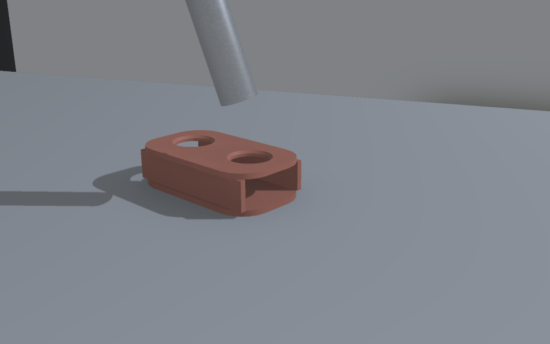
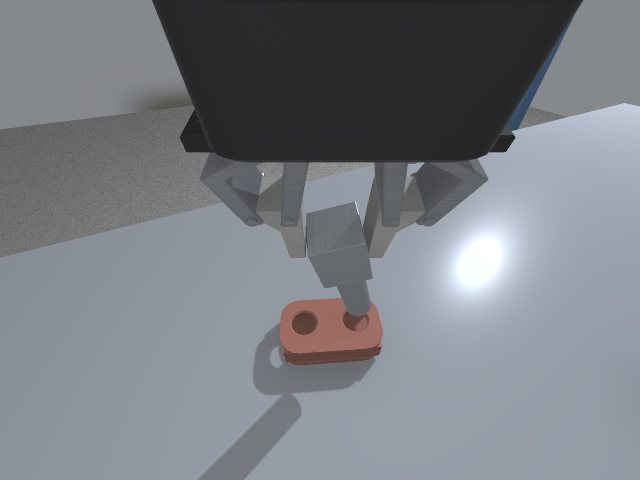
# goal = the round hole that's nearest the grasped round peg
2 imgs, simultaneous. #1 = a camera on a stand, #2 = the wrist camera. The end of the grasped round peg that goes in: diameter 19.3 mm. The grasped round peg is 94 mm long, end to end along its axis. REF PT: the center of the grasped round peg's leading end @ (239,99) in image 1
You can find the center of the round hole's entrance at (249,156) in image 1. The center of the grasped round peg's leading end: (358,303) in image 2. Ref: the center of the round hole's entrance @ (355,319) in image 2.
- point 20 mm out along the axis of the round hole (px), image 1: (249,118)
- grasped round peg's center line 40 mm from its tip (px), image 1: (213,19)
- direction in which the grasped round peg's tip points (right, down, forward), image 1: [0.30, 0.92, 0.26]
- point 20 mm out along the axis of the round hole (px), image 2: (357,305)
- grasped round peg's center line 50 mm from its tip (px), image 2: (347,271)
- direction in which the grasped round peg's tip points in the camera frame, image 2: [0.24, 0.58, 0.78]
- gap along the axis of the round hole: 30 mm
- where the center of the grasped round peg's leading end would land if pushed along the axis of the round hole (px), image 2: (354,324)
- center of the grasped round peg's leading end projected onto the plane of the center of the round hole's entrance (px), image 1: (240,158)
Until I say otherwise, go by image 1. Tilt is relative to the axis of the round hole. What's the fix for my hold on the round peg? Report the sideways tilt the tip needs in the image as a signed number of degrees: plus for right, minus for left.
-17°
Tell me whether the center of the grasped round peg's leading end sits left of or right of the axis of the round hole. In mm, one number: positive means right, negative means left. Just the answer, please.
-5
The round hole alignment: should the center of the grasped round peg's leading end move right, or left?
right
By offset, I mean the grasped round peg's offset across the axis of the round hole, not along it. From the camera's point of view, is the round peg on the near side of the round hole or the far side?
The near side.
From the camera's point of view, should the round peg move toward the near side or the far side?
Toward the far side.
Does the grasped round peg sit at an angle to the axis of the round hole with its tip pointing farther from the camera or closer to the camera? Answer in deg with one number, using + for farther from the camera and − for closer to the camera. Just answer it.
-4
